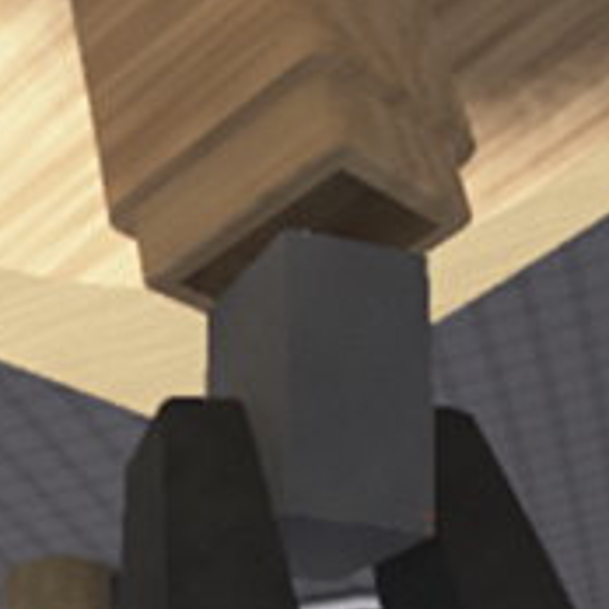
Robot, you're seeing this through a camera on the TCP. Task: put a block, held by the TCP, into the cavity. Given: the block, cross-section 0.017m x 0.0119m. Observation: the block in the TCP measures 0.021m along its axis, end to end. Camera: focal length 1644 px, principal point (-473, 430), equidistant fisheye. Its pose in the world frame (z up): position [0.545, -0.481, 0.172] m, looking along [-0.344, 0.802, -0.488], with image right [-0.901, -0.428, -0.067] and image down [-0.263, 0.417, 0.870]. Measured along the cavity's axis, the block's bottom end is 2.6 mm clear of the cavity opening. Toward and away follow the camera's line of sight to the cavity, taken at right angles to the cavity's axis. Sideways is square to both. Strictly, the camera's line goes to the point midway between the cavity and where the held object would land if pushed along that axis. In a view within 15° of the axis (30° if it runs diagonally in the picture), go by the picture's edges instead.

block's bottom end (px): (313, 283)
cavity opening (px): (309, 254)
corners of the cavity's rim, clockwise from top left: (177, 283), (340, 167), (441, 226), (281, 331)
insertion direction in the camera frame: [0.07, -0.87, 0.49]
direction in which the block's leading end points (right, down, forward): [0.16, -0.95, 0.27]
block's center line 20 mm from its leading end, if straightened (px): (359, 517)
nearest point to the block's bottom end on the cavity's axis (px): (315, 282)
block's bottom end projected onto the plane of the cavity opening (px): (307, 256)
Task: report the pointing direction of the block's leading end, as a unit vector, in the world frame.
[0.01, -0.24, -0.97]
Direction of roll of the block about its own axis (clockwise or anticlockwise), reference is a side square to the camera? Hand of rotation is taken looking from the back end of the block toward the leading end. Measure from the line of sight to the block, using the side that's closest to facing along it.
clockwise
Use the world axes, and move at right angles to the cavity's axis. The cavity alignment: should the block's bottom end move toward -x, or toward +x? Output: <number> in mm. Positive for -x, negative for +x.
0.0
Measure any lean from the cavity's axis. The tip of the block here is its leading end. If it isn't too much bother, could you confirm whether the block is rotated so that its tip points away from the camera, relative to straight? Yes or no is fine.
No
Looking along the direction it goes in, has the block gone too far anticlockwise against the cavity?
Yes
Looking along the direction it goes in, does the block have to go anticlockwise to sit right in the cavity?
No
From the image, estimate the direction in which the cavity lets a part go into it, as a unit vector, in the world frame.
[0.00, 0.00, -1.00]
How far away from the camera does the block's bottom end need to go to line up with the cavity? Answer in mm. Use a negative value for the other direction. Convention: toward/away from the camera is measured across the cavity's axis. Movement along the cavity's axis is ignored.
-0.1
